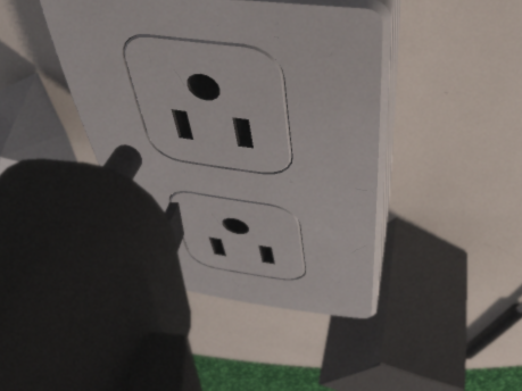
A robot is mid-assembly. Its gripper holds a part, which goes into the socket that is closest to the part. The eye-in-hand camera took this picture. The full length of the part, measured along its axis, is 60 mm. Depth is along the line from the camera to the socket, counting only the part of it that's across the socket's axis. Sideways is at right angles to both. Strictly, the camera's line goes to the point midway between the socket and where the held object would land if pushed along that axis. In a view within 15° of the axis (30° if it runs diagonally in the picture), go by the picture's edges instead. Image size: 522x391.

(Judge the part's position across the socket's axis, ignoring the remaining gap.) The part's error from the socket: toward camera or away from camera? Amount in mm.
Toward camera, 2.7 mm.
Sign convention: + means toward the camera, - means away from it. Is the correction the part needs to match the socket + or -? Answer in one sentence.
The correction is -.
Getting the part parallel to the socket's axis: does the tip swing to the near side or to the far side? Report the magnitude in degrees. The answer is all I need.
20° to the near side
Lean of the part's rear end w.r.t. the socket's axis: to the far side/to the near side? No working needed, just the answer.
Near side
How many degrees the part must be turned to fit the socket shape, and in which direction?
2° clockwise
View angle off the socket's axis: 49°
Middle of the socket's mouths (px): (208, 110)
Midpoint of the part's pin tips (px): (134, 188)
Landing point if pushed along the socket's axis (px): (186, 88)
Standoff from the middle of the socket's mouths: 24.8 mm
